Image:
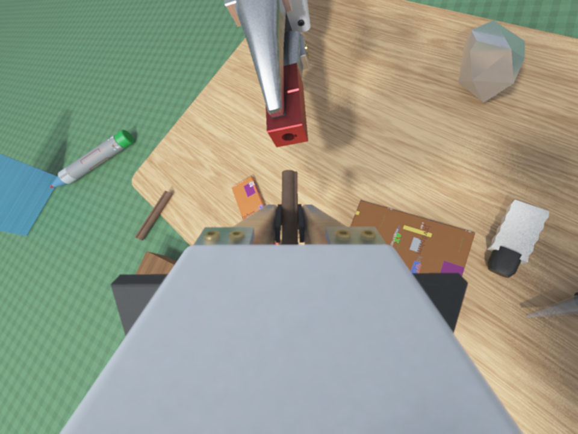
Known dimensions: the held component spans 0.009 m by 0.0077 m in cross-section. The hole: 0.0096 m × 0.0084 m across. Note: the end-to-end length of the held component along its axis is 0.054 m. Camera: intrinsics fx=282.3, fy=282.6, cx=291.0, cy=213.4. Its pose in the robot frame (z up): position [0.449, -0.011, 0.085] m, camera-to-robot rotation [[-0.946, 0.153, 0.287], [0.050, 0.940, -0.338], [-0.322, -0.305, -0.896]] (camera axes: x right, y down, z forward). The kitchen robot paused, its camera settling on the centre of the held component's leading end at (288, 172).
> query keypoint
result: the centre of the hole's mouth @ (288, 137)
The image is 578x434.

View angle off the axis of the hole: 57 degrees
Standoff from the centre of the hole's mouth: 27 mm
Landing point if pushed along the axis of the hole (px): (285, 132)

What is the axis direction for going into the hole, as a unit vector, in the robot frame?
[0.00, -1.00, 0.04]

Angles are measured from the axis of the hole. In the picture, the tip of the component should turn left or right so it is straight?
left

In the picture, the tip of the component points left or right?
right

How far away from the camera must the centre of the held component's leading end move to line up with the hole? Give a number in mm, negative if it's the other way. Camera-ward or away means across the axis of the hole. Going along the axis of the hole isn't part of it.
5

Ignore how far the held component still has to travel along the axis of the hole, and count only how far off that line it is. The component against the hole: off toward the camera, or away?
toward the camera

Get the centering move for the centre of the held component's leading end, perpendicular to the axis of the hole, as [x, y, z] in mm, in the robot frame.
[0.4, -0.2, -5.6]

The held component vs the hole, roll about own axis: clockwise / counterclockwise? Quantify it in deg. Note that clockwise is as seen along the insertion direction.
Hard to tell from this view: somewhere between 24 degrees clockwise and 5 degrees counterclockwise. I'd look again from closer, or from another side.

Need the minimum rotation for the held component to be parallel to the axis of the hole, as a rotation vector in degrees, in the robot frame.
[-1, 0, 3]

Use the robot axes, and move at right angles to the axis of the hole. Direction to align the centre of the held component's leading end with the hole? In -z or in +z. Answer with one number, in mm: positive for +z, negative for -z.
-6
